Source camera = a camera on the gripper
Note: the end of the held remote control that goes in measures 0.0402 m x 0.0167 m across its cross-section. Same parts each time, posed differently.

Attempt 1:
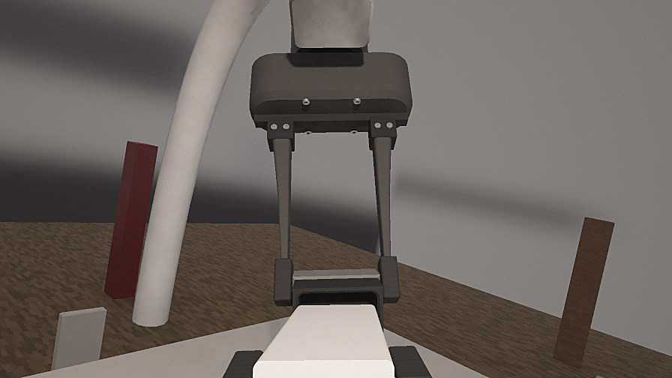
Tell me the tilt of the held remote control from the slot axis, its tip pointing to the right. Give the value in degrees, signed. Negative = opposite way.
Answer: +3.1

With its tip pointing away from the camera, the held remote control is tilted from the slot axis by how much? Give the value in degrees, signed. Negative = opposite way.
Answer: +7.3

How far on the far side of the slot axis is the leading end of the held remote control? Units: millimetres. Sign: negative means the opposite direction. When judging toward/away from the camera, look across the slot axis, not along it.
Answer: +2.6
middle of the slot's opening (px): (338, 310)
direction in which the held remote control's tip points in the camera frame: [0.04, 0.10, 0.99]
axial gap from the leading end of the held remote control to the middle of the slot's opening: 9.8 mm

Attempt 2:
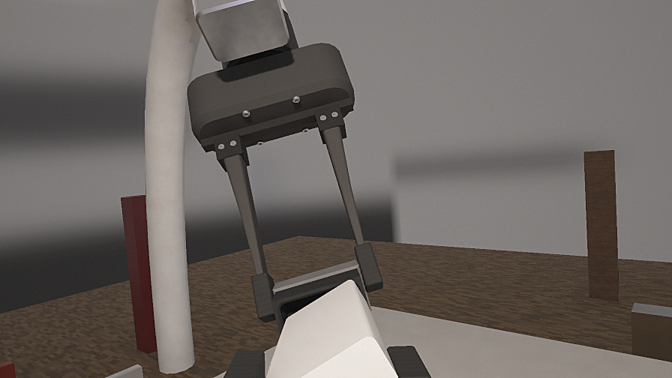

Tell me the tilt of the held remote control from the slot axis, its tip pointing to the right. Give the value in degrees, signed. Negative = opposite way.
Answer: +0.3

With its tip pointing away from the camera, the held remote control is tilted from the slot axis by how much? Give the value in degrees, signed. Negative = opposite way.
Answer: +2.8

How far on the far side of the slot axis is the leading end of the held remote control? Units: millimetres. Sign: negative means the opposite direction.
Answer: -0.5
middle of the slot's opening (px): (322, 311)
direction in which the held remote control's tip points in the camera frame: [-0.02, 0.04, 1.00]
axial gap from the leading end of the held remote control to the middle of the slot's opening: 4.4 mm

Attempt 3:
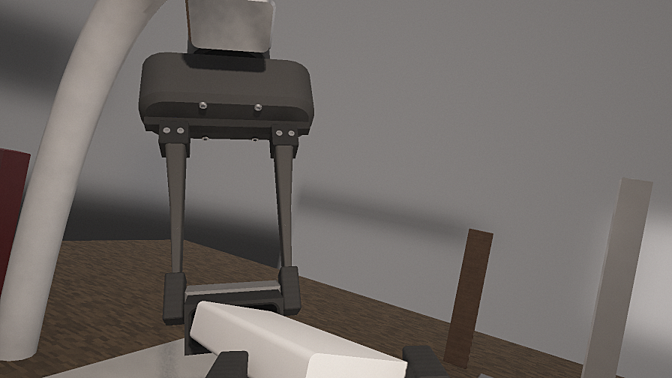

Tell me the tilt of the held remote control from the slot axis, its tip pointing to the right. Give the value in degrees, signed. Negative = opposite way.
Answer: -20.7

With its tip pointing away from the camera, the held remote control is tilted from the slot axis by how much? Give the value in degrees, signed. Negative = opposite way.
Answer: +1.1

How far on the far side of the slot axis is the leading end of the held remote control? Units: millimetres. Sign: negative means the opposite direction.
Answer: -3.5
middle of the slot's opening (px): (235, 325)
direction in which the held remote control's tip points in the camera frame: [-0.58, 0.06, 0.82]
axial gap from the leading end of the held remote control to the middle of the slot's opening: 9.1 mm

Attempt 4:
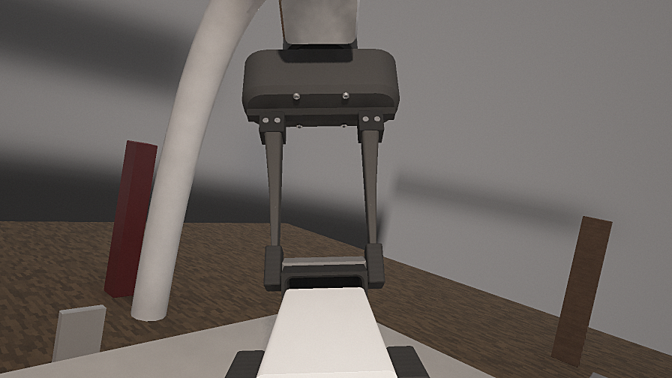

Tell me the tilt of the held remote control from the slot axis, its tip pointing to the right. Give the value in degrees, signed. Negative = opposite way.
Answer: 0.0

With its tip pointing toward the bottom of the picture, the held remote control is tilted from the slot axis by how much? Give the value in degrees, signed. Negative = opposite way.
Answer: 0.0

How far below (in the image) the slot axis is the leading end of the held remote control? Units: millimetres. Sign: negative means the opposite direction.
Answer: 0.0
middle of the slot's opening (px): (324, 294)
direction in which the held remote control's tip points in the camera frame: [-0.03, -0.02, 1.00]

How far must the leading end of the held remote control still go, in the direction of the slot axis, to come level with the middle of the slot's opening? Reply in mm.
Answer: Can't tell exactly from nearly end-on: probably 1 to 26 mm. A side view would settle it.

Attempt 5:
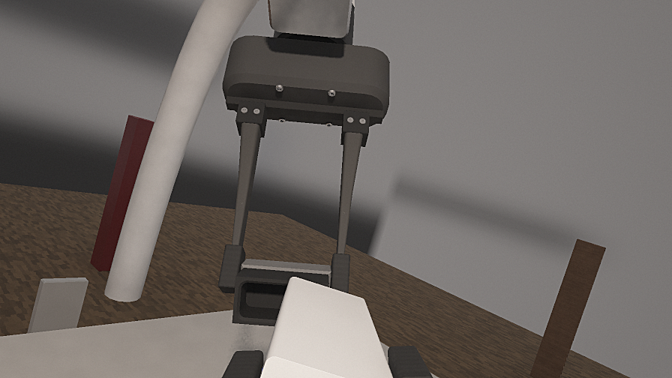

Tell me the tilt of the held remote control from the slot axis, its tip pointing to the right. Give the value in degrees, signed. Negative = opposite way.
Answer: -0.5

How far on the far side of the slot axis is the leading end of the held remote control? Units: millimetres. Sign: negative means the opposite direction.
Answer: -4.9
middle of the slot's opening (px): (280, 303)
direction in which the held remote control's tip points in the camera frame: [-0.04, -0.03, 1.00]
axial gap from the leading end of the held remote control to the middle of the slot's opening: 4.3 mm
